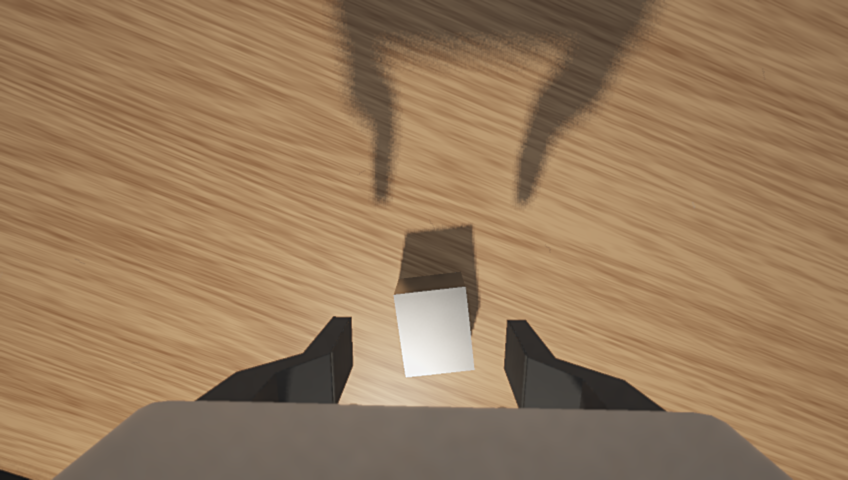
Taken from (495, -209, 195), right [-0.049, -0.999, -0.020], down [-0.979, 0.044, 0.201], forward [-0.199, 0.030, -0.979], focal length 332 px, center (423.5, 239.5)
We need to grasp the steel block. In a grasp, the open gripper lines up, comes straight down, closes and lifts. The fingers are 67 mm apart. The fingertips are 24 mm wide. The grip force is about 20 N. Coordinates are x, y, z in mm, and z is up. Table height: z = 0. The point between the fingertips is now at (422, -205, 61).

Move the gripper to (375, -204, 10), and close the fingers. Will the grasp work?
No

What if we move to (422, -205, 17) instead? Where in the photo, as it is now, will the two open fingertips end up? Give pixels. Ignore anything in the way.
(370, 302) and (488, 304)

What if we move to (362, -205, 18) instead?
(378, 396) and (489, 398)
